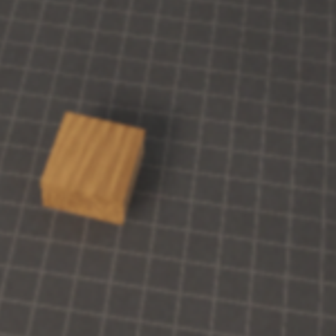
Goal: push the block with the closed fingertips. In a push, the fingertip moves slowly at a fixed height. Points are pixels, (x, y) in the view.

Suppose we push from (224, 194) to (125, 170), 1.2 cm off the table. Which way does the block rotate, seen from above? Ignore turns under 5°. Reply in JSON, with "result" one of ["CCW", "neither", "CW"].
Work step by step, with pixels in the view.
In the view, it goes mostly left.
The center of mass is at (94, 168). Projected to the push's height, it's at (94, 163).
The push's line passes through the center of mass.
Pushing left, through the center of mass, slides it with almost no turn.
Answer: {"result": "neither"}
